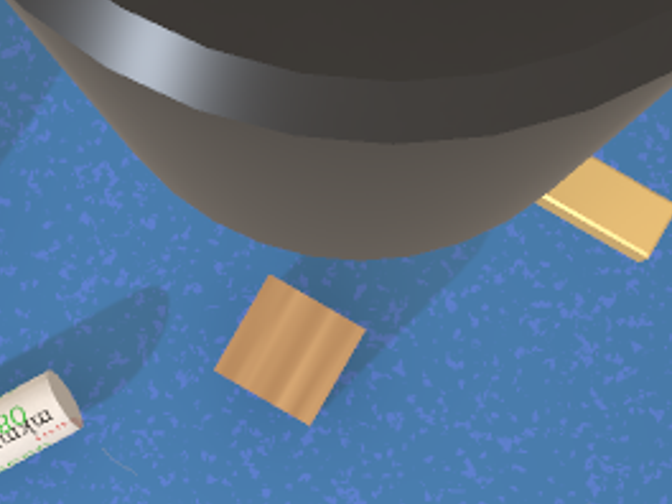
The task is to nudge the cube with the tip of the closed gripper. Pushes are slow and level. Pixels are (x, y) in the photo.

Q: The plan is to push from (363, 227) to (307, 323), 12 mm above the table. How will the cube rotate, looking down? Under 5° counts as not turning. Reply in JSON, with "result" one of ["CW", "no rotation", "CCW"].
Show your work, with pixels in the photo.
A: In the photo, it goes mostly down.
The center of mass is at (291, 351).
The push's line passes through the center of mass.
Pushing down, through the center of mass, slides it with almost no turn.
Answer: {"result": "no rotation"}
